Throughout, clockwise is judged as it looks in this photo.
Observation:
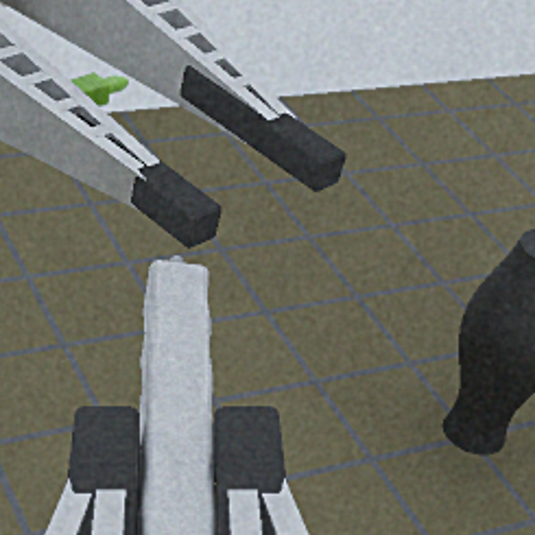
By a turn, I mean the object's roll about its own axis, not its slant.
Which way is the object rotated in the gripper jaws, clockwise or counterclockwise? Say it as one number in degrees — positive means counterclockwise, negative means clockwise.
-8.3
